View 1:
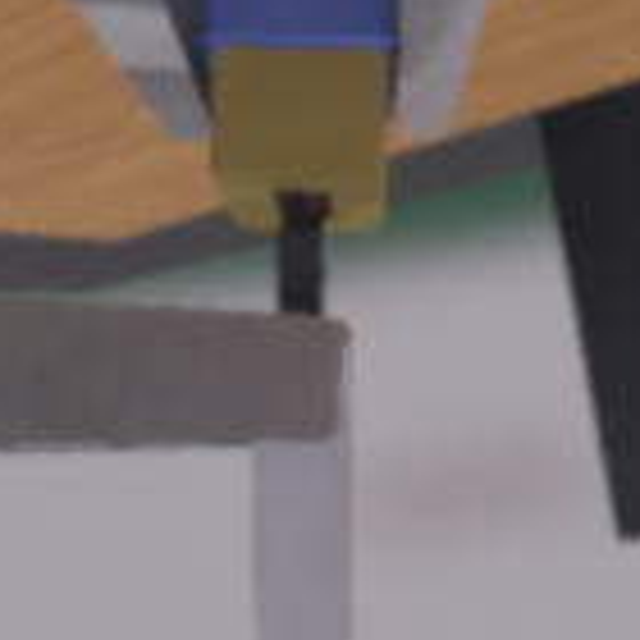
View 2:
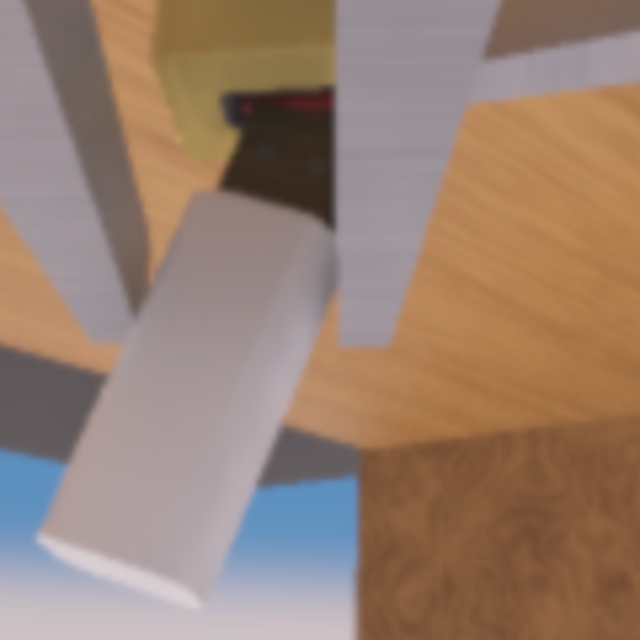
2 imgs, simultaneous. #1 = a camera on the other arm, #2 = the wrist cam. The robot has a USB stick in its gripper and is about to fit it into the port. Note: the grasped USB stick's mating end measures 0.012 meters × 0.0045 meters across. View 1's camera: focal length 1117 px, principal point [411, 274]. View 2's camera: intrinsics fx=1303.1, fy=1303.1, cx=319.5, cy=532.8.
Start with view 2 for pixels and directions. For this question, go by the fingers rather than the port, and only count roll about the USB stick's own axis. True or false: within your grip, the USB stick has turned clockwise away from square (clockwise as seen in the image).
False
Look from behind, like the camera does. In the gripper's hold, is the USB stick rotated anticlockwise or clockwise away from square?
It's rotated anticlockwise by 7 degrees.
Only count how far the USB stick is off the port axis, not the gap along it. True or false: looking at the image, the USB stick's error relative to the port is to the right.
True
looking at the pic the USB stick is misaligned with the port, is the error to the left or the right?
to the right
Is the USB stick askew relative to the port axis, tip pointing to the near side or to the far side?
near side
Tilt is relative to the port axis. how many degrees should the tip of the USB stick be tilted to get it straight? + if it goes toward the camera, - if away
-3°
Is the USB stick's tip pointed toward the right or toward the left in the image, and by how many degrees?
Toward the right, 20°
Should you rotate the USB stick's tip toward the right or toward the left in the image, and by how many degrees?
Toward the left, 20°
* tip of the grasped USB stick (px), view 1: [302, 220]
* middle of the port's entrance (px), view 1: [304, 206]
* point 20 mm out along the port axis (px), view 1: [301, 395]
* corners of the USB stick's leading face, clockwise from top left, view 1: [284, 213], [326, 213], [321, 228], [275, 228]
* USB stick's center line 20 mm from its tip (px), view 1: [303, 406]
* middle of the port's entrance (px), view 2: [289, 107]
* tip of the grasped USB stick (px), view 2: [315, 124]
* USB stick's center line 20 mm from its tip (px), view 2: [239, 300]
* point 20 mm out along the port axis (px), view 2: [283, 289]
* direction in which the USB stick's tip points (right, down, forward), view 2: [0.36, -0.90, 0.24]
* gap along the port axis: 2.1 mm
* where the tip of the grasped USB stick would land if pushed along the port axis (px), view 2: [315, 106]
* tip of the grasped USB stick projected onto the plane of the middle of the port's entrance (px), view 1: [302, 200]
